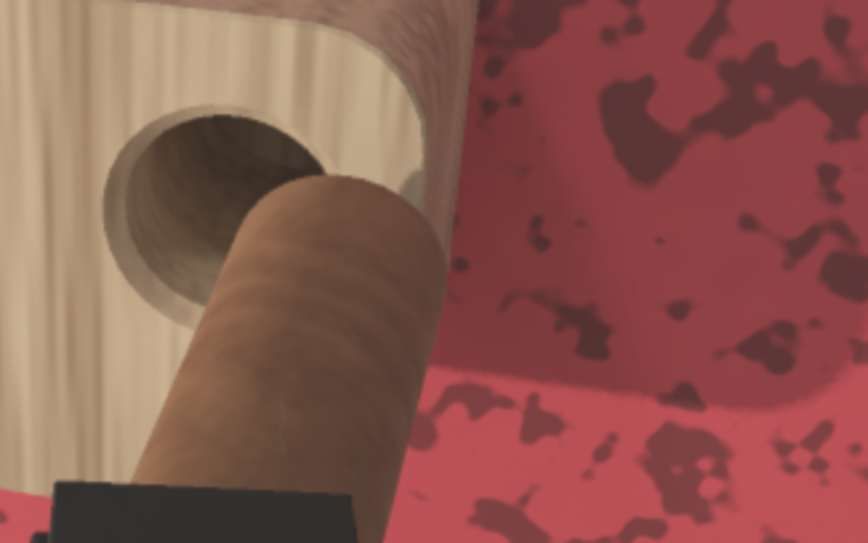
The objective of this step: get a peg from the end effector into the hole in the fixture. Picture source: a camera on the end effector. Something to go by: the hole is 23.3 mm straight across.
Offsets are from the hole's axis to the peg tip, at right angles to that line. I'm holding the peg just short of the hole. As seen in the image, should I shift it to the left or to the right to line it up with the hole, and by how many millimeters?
To the left, 12 mm

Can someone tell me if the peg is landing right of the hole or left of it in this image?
It's landing right of it.

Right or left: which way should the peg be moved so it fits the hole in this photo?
left

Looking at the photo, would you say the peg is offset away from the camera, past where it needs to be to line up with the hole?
No

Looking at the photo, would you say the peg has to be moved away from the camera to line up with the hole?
Yes
